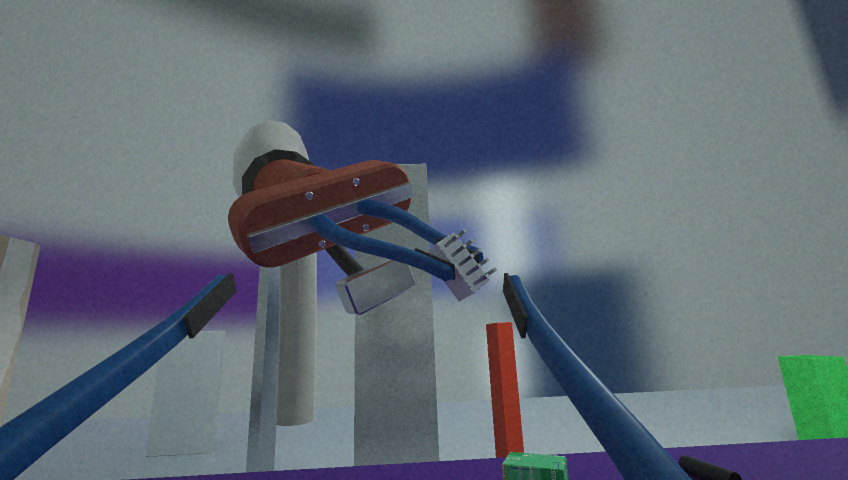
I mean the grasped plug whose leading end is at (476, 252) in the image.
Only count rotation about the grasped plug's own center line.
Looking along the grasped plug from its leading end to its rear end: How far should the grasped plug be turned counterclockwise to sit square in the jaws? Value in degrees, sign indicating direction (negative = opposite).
-8
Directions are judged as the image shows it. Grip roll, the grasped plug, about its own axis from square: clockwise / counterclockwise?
Counterclockwise
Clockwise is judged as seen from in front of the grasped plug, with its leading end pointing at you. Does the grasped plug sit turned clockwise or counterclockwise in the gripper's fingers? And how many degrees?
8° counterclockwise
